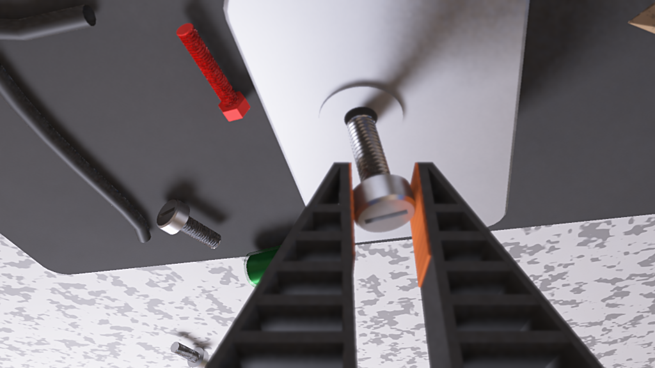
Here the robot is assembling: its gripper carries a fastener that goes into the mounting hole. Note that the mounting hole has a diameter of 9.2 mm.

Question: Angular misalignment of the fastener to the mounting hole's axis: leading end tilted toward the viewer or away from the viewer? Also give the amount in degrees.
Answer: toward, 2°
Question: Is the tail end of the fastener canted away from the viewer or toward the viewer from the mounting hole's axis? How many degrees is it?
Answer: away, 2°
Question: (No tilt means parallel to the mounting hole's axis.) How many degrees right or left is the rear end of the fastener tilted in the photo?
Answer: 9° right.
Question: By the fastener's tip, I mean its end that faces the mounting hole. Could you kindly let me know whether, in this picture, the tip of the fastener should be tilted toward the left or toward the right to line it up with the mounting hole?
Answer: The tip should be tilted toward the right.
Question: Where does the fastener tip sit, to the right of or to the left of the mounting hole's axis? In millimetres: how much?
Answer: 0 mm
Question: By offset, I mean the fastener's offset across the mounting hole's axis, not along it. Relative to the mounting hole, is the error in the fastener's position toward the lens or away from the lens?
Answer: Away from the lens
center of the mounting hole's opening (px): x=360, y=119
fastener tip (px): x=360, y=124
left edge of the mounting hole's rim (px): x=343, y=120
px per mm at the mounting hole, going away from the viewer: 2.6
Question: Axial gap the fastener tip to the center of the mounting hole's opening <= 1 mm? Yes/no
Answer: yes
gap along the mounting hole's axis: 1 mm
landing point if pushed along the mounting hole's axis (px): x=360, y=122
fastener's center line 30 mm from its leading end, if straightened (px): x=366, y=214
